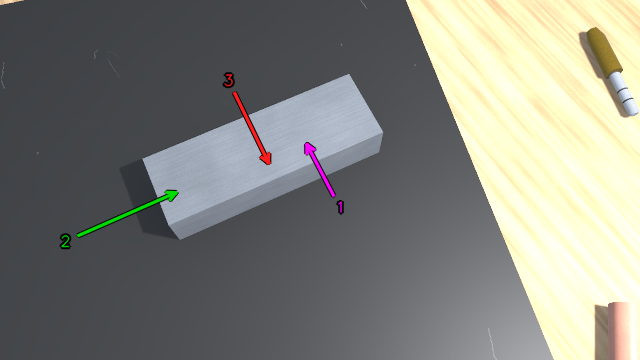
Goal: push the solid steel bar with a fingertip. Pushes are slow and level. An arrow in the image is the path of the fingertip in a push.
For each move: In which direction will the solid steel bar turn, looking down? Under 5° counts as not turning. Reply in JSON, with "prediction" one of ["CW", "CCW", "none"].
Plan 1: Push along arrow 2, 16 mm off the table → {"prediction": "none"}
